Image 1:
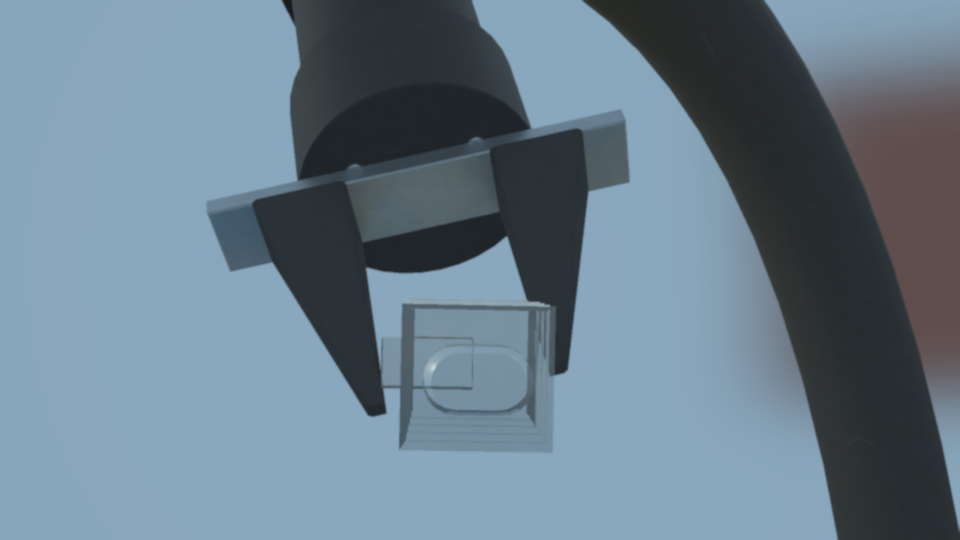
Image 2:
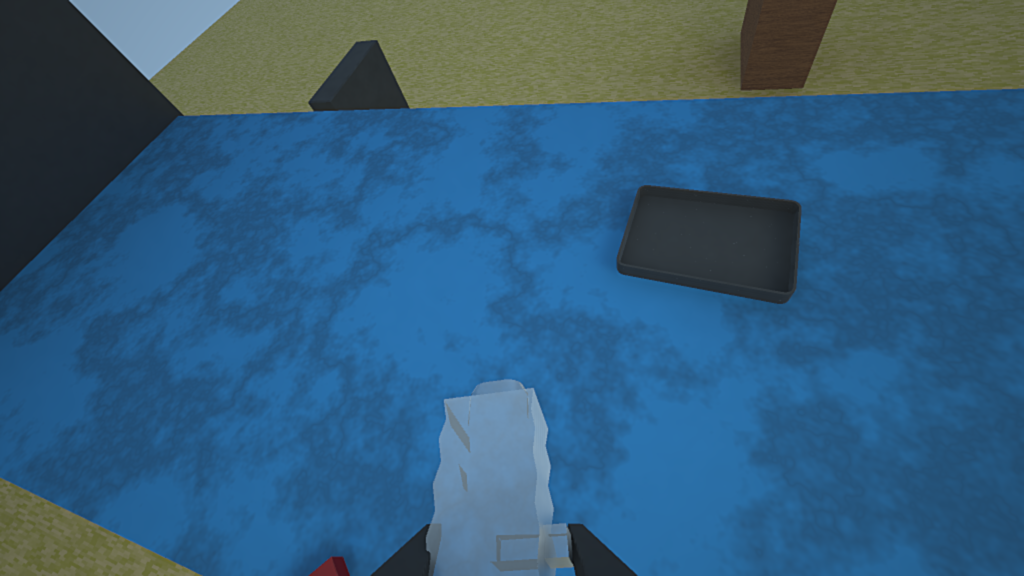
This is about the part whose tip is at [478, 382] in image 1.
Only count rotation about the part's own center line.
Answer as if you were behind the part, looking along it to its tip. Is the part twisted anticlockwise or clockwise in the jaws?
Anticlockwise
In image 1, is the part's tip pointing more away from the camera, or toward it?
Toward
